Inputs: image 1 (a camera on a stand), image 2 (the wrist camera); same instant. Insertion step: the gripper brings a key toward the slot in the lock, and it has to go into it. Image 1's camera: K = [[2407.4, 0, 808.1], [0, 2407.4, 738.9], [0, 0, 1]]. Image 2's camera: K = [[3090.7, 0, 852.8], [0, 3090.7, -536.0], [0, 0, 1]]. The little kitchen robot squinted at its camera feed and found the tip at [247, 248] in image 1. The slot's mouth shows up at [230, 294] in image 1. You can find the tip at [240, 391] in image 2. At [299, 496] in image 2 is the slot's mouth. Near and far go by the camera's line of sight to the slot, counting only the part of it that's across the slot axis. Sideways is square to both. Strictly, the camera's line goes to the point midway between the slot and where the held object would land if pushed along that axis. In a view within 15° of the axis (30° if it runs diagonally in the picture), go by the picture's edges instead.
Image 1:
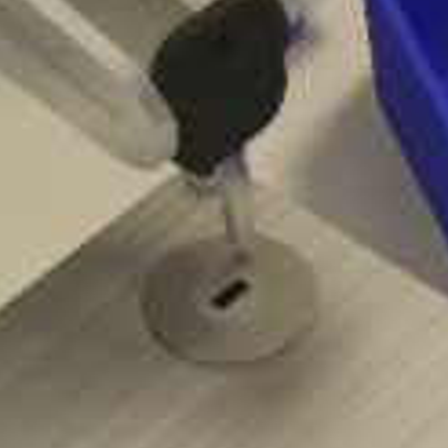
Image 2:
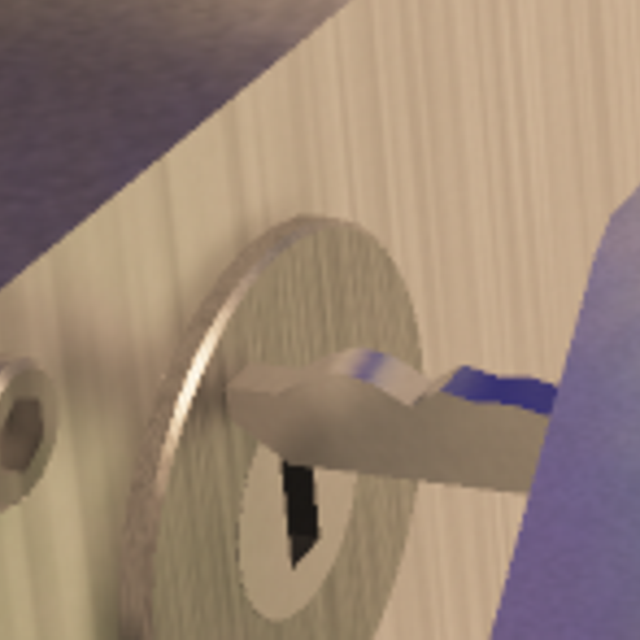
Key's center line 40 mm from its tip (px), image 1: [214, 44]
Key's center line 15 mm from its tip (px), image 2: [506, 422]
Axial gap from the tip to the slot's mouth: 0.02 cm
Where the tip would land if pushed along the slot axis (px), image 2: [236, 390]
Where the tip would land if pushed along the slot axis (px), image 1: [248, 249]
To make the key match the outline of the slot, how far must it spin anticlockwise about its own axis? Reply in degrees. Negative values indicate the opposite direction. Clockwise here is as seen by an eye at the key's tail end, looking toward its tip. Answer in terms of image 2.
-2
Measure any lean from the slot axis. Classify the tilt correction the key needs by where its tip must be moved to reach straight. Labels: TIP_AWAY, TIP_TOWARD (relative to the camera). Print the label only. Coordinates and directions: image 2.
TIP_TOWARD
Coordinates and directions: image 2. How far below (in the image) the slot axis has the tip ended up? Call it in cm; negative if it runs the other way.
-0.45
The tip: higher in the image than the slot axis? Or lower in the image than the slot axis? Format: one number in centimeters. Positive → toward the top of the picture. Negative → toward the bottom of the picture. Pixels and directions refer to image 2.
0.45
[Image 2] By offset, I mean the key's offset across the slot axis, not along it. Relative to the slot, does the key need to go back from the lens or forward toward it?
Back from the lens, 9.0 mm.
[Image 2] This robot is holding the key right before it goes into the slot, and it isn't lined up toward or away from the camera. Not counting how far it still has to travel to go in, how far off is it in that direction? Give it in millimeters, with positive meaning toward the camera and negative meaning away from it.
+9.0 mm
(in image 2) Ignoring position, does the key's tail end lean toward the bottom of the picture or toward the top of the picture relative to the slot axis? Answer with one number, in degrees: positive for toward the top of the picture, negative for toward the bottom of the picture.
2
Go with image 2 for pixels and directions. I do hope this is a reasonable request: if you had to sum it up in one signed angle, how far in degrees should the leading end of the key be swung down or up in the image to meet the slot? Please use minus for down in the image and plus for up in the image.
+2°
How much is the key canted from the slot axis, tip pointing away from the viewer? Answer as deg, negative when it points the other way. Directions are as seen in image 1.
-4
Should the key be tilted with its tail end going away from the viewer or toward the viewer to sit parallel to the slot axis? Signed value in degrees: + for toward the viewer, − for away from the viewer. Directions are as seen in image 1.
4
